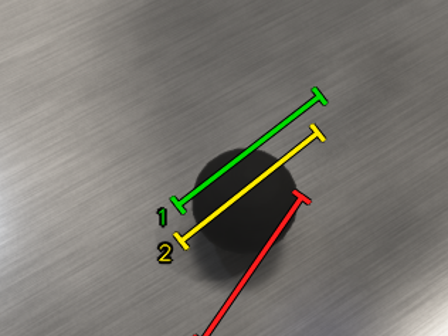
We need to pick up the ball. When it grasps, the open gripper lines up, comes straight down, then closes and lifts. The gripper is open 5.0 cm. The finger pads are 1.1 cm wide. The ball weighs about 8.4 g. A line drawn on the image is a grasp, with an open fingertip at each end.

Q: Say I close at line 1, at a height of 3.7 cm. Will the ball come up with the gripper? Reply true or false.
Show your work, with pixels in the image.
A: Open fingertips: [178, 205] and [319, 96]
Way in: clear.
Between the pads: nothing. They close 0.7 cm short of it.
Answer: false
